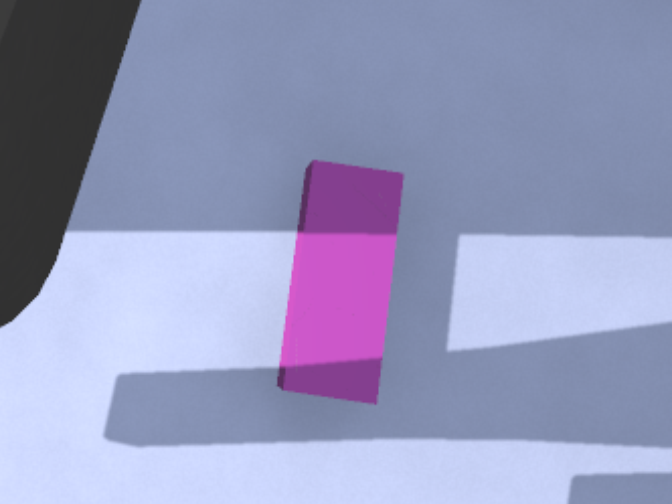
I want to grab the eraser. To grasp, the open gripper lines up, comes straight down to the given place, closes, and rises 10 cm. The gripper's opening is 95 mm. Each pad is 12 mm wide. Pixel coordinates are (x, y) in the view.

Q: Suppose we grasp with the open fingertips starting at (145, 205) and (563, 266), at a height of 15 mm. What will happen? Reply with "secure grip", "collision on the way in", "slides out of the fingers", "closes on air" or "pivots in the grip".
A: closes on air
